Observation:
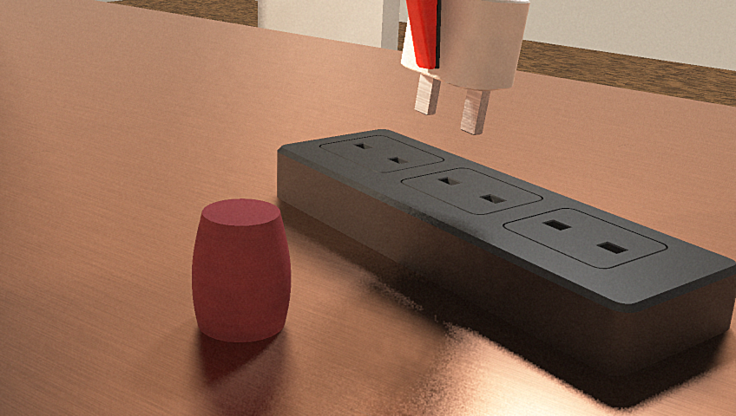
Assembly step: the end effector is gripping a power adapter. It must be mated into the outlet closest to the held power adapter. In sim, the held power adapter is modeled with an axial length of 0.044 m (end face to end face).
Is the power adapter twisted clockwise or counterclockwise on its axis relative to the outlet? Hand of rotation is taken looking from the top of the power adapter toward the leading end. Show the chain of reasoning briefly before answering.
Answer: Across its leading end, its midline runs from [418, 110] to [477, 135]
Matched to the outlet, that would run from [420, 110] to [476, 135]
So it's rolled about 3° counterclockwise
Final answer: Counterclockwise
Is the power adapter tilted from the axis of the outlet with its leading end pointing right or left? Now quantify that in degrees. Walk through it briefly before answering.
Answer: Leading end at [447, 122]
30 mm back along its center line: [463, 34]
If it were straight, that would be at [453, 32]
The difference has a component of 9.5 px right
At about 3.1 px/mm, that's 9.5 / 3.1 = 3.1 mm
Its top leans asin(3.1 / 30) = 6° that way, so its leading end points left
Final answer: Left, 6 degrees
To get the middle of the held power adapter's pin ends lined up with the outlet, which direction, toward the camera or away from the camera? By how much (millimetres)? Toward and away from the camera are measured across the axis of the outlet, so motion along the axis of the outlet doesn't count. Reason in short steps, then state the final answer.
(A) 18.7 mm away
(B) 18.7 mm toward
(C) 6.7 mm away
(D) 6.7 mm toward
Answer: Leading end at [447, 122], outlet at [470, 189]
Gap along the axis ≈ 25.4 mm
Pushed straight in, it lands at [441, 193]
Its miss has a component of 6.2 px toward the camera
Scale that way ≈ 0.92 px/mm
Offset = 6.2 / 0.92 = 6.7 mm
Final answer: C
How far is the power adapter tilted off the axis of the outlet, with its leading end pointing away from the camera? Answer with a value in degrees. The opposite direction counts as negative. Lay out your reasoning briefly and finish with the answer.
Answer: Leading end at [447, 122]
30 mm back along its center line: [463, 34]
If it were straight, that would be at [453, 32]
The difference has a component of 0.1 px toward the camera
At about 0.5 px/mm, that's 0.1 / 0.5 = 0.2 mm
Its top leans asin(0.2 / 30) = 0° that way
Final answer: 0
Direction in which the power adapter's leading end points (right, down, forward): [-0.14, 0.92, 0.36]
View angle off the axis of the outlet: 71 degrees
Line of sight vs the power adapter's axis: 75 degrees
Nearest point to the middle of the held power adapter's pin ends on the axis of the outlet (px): [476, 119]
